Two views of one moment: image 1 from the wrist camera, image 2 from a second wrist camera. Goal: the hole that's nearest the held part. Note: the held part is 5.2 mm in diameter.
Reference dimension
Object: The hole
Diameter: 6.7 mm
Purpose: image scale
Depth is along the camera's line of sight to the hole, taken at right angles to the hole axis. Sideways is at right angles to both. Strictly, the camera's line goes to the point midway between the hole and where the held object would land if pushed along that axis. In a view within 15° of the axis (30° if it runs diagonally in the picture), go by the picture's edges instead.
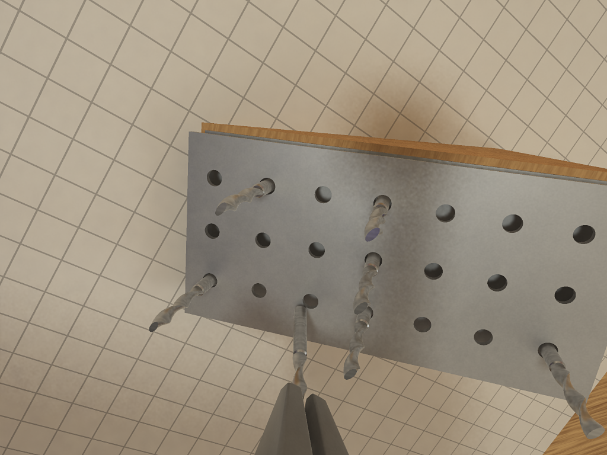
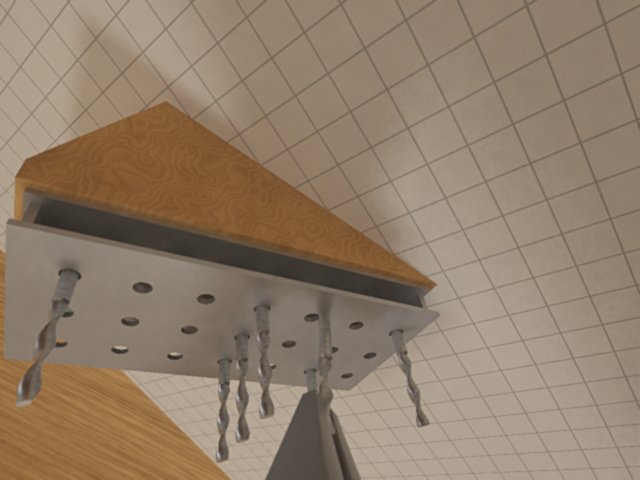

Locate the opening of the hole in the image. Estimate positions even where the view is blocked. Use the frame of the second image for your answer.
[311, 317]
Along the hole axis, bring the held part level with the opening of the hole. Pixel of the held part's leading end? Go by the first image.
[300, 308]
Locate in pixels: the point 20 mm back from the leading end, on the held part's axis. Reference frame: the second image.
[325, 349]
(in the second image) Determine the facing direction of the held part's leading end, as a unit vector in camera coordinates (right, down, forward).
[0.00, -0.48, 0.88]
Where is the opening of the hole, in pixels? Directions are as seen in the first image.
[310, 301]
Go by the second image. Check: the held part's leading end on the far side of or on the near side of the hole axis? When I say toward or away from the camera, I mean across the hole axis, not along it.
Near side
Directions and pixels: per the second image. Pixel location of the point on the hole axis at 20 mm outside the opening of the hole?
[318, 361]
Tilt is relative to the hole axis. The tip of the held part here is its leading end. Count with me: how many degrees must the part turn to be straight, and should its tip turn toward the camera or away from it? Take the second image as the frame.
19 degrees, toward the camera.
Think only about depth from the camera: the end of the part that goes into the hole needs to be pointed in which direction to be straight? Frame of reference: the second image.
Toward the camera
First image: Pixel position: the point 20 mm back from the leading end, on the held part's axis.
[299, 345]
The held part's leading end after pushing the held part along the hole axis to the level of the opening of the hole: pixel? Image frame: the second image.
[324, 313]
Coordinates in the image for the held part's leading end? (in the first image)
[300, 309]
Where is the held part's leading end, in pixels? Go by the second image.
[324, 315]
